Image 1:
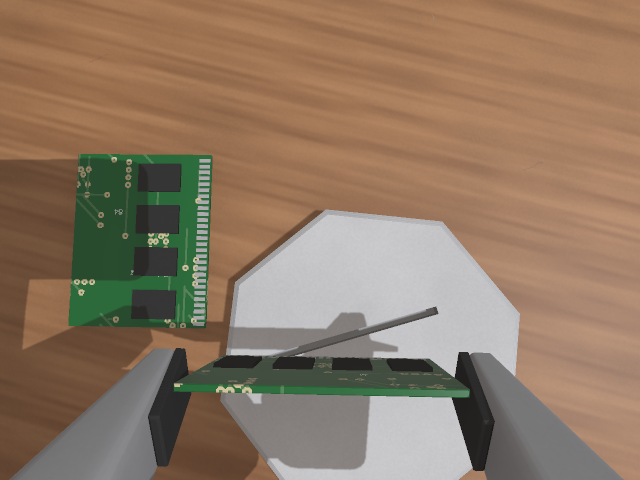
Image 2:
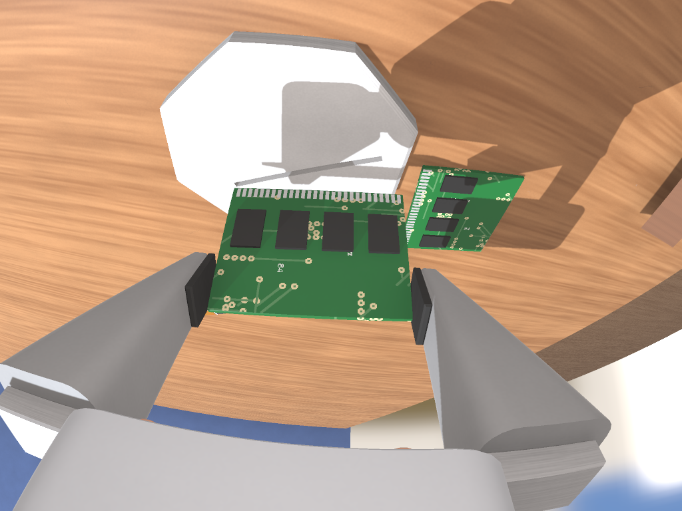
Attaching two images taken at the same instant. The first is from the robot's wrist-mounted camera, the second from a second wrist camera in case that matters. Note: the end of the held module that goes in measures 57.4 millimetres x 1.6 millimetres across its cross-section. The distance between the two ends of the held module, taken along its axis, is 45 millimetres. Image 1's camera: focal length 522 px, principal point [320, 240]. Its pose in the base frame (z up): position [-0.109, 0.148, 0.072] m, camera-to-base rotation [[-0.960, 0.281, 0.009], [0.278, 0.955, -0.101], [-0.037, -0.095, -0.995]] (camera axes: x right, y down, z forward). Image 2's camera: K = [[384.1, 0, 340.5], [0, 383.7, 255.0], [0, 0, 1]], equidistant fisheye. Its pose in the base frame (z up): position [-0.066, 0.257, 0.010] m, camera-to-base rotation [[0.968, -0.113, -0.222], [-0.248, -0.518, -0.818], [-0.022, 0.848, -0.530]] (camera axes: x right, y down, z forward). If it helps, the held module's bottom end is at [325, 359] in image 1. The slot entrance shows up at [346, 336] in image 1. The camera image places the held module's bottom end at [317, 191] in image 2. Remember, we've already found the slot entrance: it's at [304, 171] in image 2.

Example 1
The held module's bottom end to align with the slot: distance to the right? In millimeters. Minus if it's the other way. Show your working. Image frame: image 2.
Leading end at [317, 191], slot at [304, 171]
Gap along the axis ≈ 14.4 mm
Pushed straight in, it lands at [320, 161]
Its miss has a component of 14.8 px to the right
Scale that way ≈ 2.73 px/mm
Offset = 14.8 / 2.73 = 5.4 mm
=> -5.4
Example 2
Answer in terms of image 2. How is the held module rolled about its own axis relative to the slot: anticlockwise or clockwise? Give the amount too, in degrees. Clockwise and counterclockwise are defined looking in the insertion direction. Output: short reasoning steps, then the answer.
Across its leading end, its midline runs from [237, 189] to [399, 195]
Matched to the slot, that would run from [244, 204] to [400, 179]
So it's rolled about 17° clockwise
=> 17 degrees clockwise
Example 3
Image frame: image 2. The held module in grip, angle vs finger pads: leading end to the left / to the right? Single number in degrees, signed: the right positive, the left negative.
-2
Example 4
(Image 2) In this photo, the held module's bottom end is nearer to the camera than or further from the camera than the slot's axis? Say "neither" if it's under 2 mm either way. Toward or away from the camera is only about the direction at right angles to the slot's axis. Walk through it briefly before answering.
Leading end at [317, 191], slot at [304, 171]
Gap along the axis ≈ 14.4 mm
Pushed straight in, it lands at [320, 161]
Its miss has a component of 10.8 px nearer to the camera
Scale that way ≈ 1.92 px/mm
Offset = 10.8 / 1.92 = 5.6 mm
=> Nearer
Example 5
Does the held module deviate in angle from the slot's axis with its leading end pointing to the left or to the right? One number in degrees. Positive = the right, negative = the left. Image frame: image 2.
0
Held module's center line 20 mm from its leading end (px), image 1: [323, 370]
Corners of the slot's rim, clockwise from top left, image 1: [254, 359], [435, 306], [438, 314], [256, 366]
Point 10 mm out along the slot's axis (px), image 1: [346, 339]
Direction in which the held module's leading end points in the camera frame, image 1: [0.04, 0.09, 0.99]
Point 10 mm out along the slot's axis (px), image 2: [302, 191]
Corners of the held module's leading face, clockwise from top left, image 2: [236, 187], [400, 194], [399, 197], [237, 190]
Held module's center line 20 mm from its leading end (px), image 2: [314, 240]
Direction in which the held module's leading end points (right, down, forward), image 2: [0.02, -0.85, 0.53]
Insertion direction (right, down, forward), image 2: [0.02, -0.85, 0.53]
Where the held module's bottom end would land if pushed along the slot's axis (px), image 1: [327, 353]
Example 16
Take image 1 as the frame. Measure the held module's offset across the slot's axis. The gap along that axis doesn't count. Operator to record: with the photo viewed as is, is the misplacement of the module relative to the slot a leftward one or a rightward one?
Leftward
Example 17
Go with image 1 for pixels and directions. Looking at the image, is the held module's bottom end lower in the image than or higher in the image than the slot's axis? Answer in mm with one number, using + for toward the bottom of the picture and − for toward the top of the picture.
5.1
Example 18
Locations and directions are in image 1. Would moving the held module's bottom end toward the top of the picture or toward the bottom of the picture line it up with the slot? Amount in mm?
5.1 mm up
